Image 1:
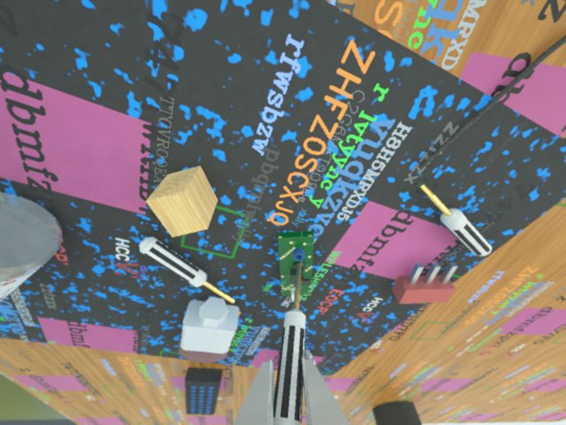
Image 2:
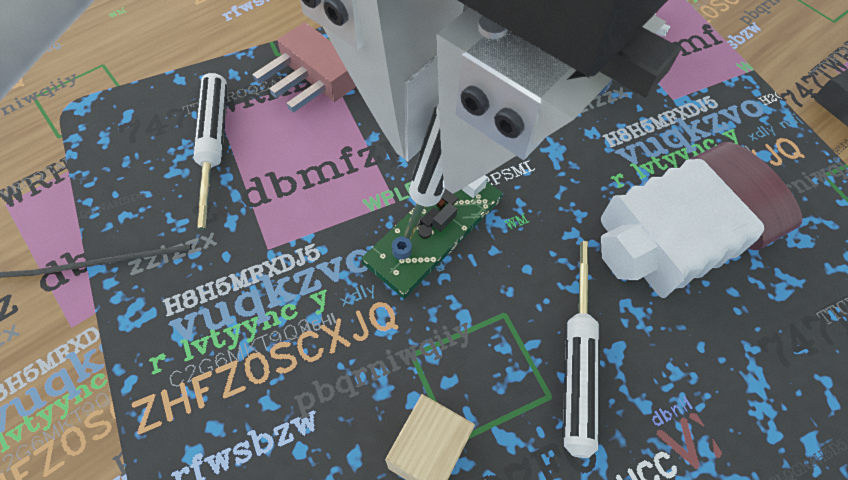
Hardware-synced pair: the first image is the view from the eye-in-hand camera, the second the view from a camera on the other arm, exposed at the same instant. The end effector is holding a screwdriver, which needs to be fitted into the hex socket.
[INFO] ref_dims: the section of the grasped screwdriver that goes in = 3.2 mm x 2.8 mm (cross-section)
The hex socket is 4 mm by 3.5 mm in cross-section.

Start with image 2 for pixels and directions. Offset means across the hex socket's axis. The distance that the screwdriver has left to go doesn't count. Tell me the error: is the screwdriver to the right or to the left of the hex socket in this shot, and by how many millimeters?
To the right, 3 millimeters
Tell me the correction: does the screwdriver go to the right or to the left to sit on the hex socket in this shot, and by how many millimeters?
To the left, 3 millimeters
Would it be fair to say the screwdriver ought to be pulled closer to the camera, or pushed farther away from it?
pulled
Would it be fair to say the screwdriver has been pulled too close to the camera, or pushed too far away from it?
pushed
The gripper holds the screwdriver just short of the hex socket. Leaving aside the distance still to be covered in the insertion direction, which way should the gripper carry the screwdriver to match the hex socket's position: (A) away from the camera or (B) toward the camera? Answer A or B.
B
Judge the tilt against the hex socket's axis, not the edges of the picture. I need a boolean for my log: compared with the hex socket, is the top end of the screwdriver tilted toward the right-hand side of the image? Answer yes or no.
yes
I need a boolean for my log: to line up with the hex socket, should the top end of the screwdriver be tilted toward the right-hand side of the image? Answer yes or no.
no
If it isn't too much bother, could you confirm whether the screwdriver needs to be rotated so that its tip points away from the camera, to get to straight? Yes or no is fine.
No
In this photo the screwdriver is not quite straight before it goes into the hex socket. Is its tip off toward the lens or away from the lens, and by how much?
Away from the lens, 3°
